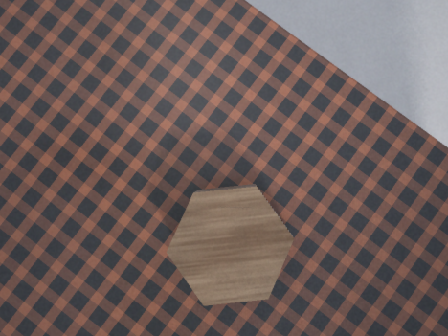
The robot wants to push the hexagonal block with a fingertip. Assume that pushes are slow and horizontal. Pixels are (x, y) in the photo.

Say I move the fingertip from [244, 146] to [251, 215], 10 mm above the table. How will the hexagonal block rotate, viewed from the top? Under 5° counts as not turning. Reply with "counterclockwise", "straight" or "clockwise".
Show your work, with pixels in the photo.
In the photo, it goes mostly down.
The center of mass is at [231, 240].
The push's line passes right of the center of mass.
Pushing down, right of the center of mass, turns it clockwise.
Answer: clockwise
